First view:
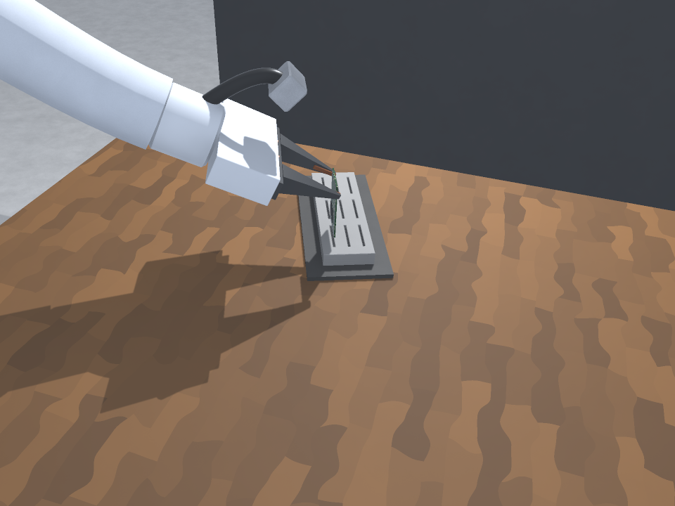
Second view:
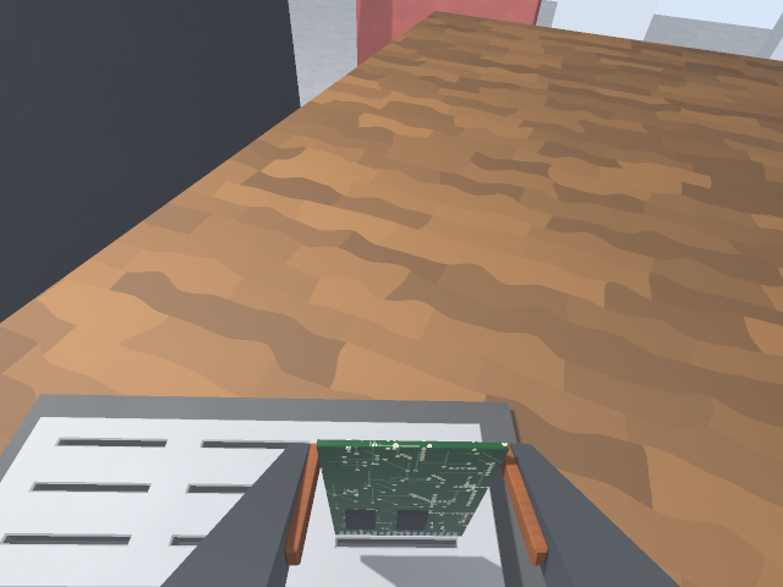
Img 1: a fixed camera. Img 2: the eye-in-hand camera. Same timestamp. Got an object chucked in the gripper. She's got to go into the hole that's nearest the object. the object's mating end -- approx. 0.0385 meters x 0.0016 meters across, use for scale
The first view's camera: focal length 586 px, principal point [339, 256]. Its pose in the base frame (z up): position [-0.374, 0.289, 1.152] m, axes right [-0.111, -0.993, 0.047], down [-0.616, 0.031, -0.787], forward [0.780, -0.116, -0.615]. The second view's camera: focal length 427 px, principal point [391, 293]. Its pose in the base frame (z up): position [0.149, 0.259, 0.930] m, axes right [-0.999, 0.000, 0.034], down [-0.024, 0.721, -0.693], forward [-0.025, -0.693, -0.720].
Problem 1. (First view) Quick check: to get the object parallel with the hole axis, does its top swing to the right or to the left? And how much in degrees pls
0°
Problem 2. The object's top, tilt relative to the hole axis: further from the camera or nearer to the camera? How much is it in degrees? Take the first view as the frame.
0°
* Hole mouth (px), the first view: [332, 235]
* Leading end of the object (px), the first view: [332, 227]
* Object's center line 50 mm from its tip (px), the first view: [334, 187]
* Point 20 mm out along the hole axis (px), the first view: [333, 220]
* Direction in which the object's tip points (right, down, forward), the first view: [-0.04, 0.79, 0.62]
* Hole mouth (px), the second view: [397, 542]
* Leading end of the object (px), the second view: [398, 532]
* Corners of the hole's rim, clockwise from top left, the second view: [337, 538], [457, 539], [457, 547], [336, 546]
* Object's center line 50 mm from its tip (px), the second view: [409, 468]
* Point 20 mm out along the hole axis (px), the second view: [400, 524]
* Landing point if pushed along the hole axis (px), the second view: [397, 543]
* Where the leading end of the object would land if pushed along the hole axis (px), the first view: [332, 235]
